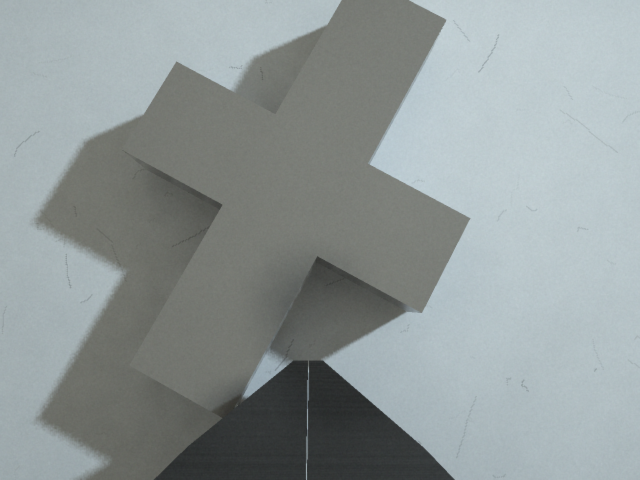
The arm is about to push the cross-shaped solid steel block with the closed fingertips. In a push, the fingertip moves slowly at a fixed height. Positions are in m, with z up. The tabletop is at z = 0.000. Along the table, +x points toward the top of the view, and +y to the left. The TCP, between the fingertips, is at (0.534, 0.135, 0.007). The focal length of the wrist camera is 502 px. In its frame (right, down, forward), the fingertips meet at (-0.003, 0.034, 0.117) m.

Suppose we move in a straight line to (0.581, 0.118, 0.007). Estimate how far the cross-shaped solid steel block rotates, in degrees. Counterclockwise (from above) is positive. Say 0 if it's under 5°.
27

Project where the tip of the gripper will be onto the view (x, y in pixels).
(377, 186)

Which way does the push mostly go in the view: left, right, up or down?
up
